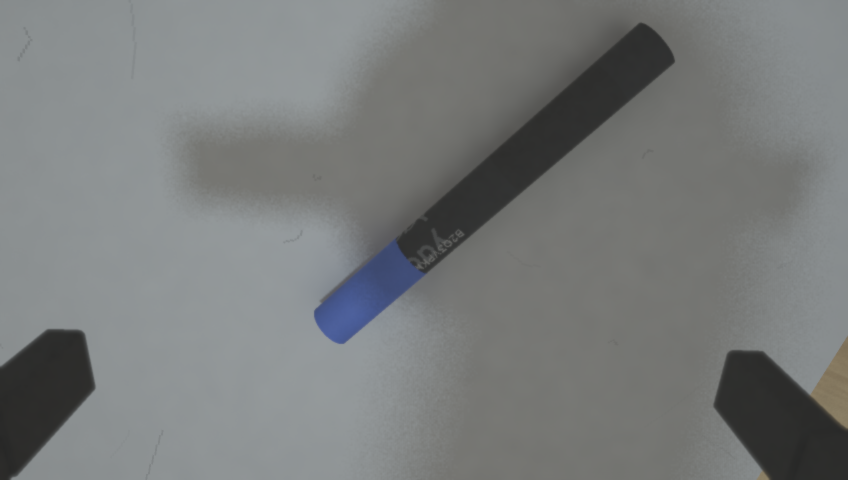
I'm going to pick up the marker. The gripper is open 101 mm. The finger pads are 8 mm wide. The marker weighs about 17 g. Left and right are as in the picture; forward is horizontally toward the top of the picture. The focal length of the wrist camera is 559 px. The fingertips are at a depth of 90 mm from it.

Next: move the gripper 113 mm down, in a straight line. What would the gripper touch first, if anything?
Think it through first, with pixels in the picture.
Path of the gripper's tip: (408, 369) to (415, 185)
Height above the table: 108 mm to -5 mm
After 108 mm, a finger hits the table at (575, 209).
Answer: The table
